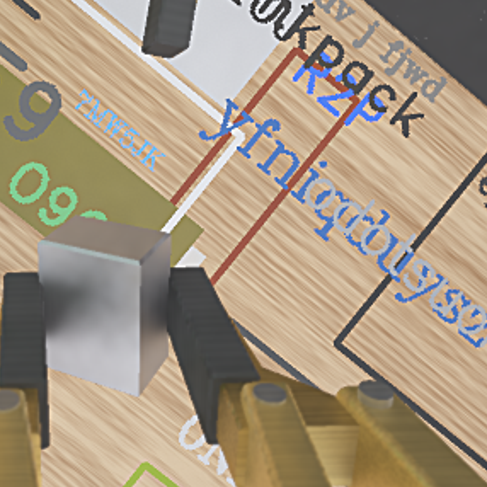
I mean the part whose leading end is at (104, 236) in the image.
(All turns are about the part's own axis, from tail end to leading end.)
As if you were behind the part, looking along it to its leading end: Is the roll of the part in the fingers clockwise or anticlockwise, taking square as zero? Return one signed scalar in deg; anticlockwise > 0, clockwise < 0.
32

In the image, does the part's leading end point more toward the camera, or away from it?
Toward
